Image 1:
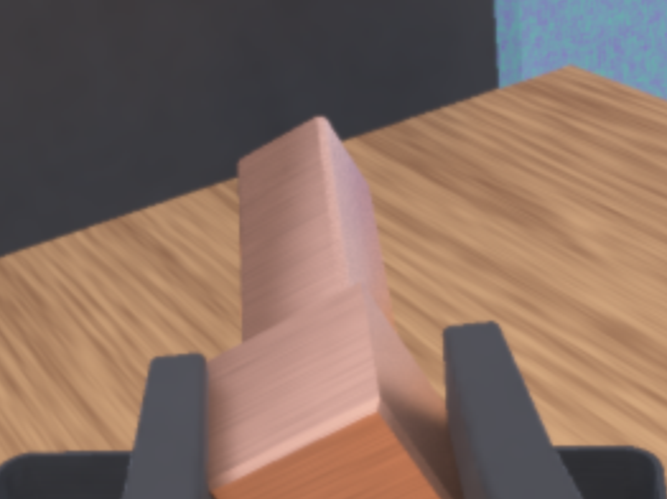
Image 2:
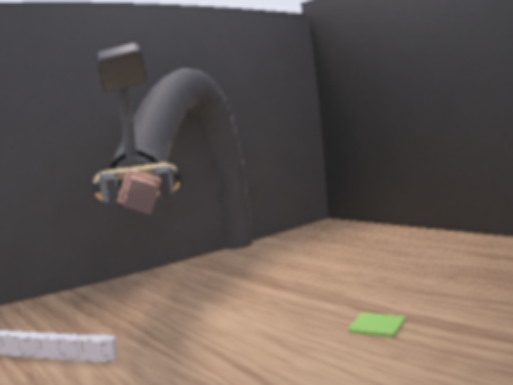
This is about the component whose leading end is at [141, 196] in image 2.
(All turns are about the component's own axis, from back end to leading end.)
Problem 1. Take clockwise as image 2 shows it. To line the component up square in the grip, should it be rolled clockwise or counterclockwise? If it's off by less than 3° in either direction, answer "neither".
counterclockwise

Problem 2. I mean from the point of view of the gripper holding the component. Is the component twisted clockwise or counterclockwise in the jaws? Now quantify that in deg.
counterclockwise, 25°

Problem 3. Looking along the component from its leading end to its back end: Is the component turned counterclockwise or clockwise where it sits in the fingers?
clockwise

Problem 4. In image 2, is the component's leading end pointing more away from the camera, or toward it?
toward
